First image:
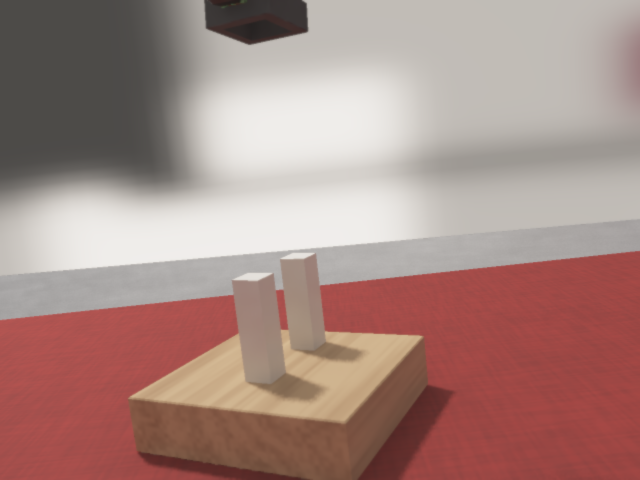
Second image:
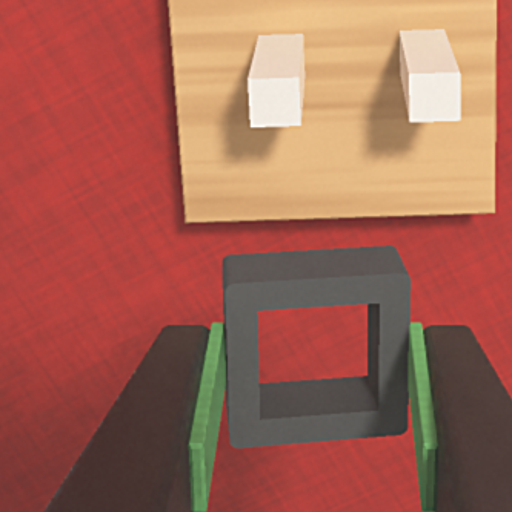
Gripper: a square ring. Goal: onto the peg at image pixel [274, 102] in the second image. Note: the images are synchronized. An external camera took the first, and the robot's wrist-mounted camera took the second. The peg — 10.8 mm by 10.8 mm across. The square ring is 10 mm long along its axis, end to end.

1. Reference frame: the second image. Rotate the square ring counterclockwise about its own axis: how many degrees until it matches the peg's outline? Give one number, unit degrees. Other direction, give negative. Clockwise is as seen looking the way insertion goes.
2

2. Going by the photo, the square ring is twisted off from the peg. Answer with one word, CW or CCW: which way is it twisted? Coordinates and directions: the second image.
CW

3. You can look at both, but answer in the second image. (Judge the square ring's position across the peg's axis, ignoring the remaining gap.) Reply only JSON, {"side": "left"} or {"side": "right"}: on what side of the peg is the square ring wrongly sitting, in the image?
{"side": "right"}

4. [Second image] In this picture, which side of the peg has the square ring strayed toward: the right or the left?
It has strayed toward the right.

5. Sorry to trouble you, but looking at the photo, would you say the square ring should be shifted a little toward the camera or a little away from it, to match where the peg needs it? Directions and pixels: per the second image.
toward

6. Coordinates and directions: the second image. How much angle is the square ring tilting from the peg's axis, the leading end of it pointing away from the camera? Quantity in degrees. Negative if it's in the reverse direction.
1

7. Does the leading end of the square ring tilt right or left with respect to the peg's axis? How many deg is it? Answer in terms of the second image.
left, 8°

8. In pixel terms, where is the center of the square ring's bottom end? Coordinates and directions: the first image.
[258, 30]

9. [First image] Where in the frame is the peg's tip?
[252, 276]

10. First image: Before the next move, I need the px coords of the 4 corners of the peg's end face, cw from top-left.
[231, 280], [248, 272], [273, 272], [257, 280]

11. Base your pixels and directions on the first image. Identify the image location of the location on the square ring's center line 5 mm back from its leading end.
[257, 15]

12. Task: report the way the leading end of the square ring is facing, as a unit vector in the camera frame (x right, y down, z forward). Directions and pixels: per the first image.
[0.05, 1.00, 0.03]

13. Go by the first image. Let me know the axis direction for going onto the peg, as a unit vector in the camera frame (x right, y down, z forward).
[0.11, 0.98, 0.16]

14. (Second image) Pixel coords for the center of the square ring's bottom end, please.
[310, 328]

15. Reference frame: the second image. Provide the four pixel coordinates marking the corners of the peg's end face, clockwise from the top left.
[247, 79], [298, 77], [300, 125], [250, 127]

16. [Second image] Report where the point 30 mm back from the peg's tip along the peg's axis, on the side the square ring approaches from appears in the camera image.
[266, 150]

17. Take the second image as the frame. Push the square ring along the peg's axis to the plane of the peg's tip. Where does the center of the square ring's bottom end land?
[318, 140]

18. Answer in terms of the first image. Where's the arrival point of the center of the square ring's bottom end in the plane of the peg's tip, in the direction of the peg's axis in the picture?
[287, 270]
